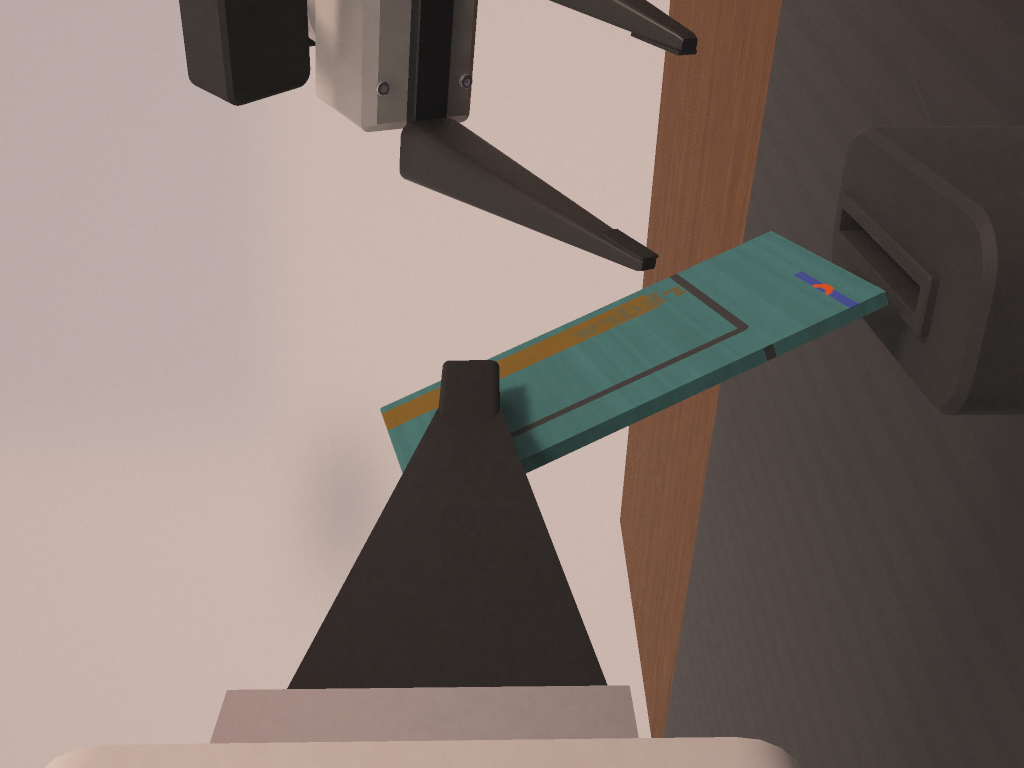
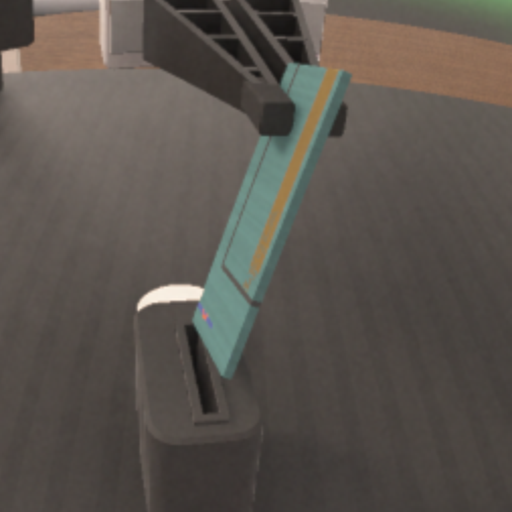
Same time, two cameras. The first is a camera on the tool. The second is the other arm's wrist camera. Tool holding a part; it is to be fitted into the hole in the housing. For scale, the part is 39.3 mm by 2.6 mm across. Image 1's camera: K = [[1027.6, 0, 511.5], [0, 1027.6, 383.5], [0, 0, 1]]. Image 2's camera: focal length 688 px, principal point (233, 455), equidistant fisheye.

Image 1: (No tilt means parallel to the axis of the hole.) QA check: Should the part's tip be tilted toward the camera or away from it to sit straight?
The tip should be tilted 7° toward the camera.

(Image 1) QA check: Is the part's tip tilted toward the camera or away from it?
The tip is tilted 7° away from the camera.

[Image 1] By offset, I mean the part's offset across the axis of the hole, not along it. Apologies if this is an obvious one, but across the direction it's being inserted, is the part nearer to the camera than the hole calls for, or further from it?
further

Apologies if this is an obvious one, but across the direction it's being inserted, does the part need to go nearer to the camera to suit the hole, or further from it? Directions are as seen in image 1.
nearer

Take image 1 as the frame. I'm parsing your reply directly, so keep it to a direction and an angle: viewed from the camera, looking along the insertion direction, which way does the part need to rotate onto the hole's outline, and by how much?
clockwise 2°

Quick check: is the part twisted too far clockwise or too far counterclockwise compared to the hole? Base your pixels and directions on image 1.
counterclockwise

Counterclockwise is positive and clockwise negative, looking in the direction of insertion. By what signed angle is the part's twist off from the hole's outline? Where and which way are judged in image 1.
+2°

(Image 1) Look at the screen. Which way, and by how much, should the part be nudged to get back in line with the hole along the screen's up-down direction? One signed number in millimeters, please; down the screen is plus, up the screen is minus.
-1 mm

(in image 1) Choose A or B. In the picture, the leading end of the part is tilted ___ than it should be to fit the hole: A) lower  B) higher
B

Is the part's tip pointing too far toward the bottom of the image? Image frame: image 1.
No

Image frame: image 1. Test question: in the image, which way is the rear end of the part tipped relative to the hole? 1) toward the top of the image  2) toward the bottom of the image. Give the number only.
2
